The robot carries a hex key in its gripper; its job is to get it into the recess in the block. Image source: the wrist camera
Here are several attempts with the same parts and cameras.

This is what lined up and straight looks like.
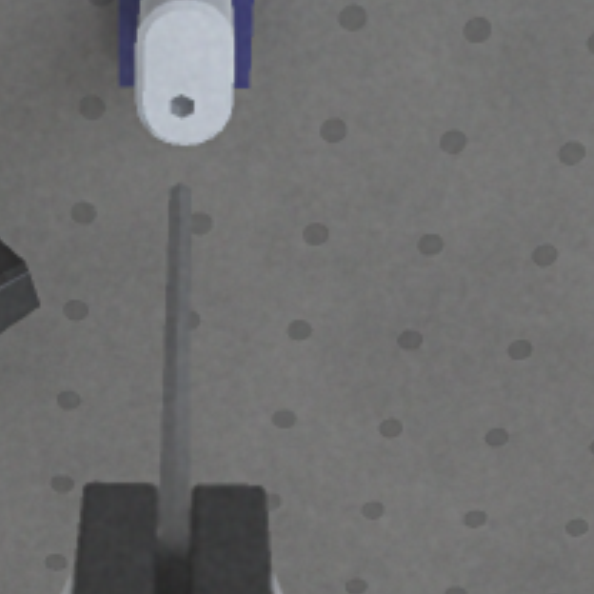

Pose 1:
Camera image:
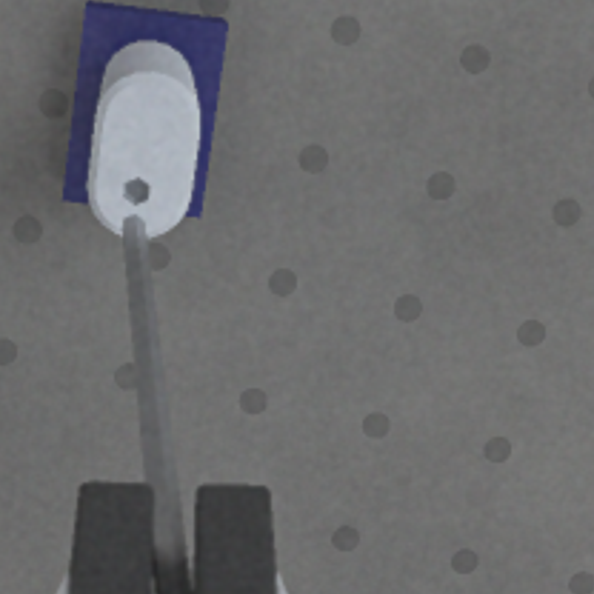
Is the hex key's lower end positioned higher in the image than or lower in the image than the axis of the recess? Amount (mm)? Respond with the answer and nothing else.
Lower, 2.6 mm
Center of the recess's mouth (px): (136, 191)
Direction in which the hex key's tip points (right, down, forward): [-0.08, -0.38, 0.92]

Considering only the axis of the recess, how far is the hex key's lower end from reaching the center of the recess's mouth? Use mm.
Unclear when looking along the axis: probably 1 to 21 mm. A look from the side would help.

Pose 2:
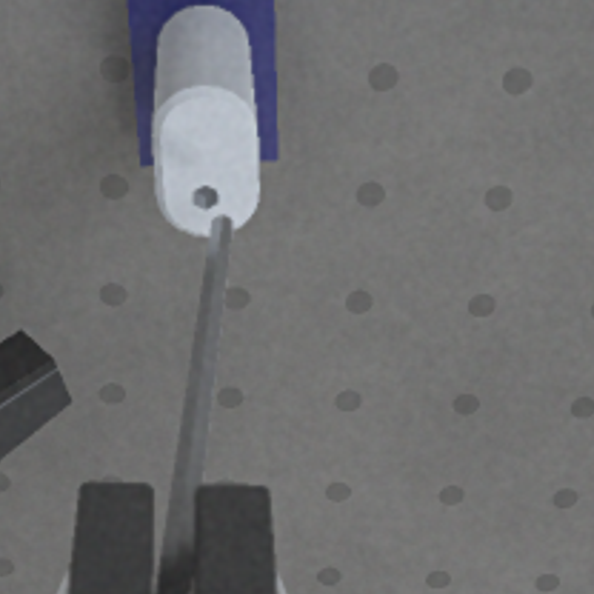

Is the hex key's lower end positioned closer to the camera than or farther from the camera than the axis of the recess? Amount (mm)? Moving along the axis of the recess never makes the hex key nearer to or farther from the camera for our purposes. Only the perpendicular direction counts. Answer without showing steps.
Closer, 1.5 mm
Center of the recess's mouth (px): (205, 197)
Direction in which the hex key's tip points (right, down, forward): [0.09, -0.38, 0.92]
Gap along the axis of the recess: 10.5 mm
